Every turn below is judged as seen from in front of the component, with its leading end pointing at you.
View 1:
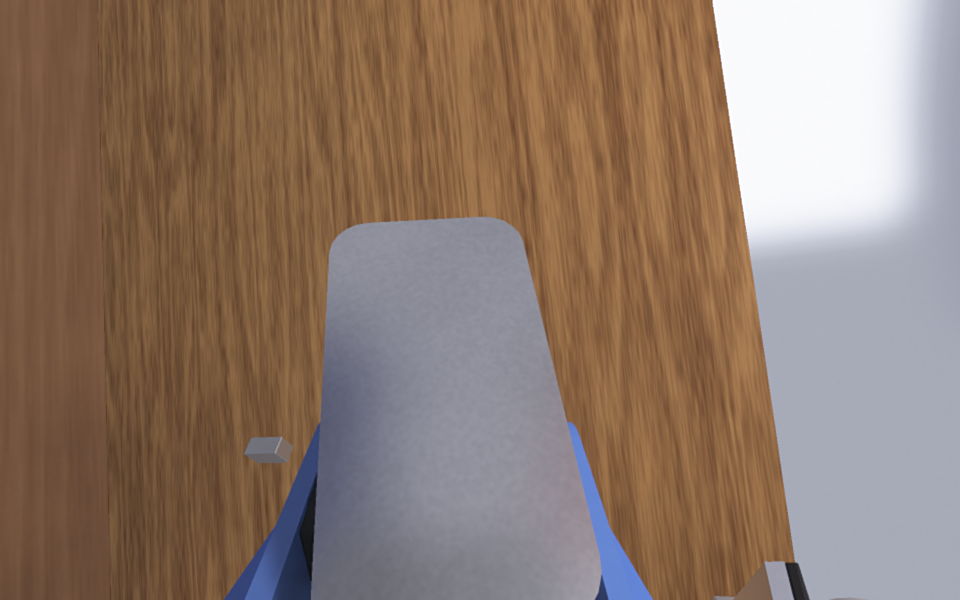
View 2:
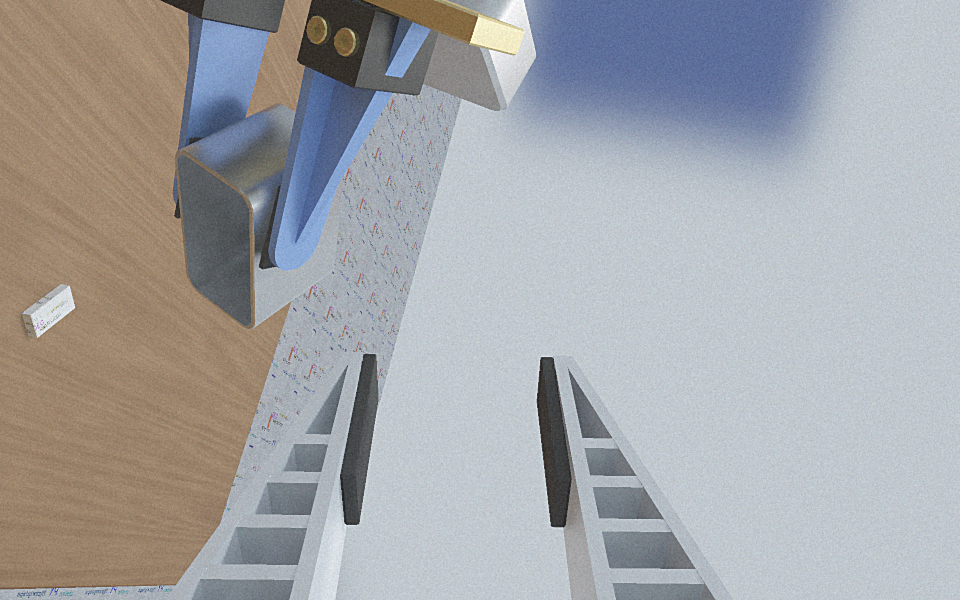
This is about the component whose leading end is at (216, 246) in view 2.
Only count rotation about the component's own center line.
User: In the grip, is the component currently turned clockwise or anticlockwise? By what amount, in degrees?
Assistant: Clockwise, 8 degrees
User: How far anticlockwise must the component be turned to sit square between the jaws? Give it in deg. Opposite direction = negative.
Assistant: 8
